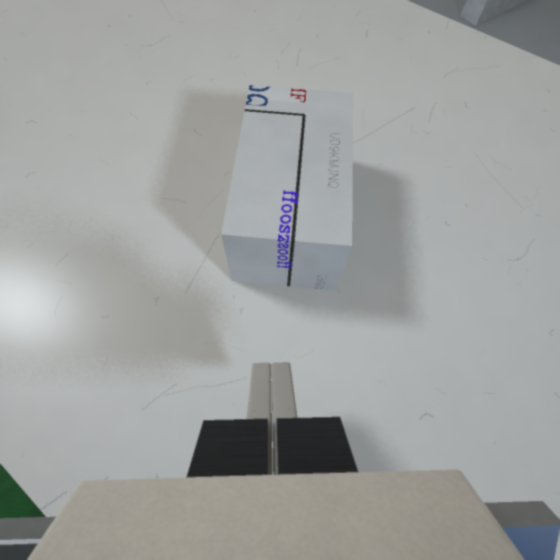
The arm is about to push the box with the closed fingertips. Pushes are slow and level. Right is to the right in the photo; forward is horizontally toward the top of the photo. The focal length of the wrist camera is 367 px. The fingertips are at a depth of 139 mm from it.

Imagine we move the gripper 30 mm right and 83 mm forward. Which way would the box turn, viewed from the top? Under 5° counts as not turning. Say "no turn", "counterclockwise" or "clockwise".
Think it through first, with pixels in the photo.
The push goes from (271, 389) to (335, 210).
In the photo, it goes mostly up.
The center of mass is at (292, 187). Projected to the push's height, it's at (293, 175).
The push's line passes right of the center of mass.
Pushing up, right of the center of mass, turns it counterclockwise.
Answer: counterclockwise
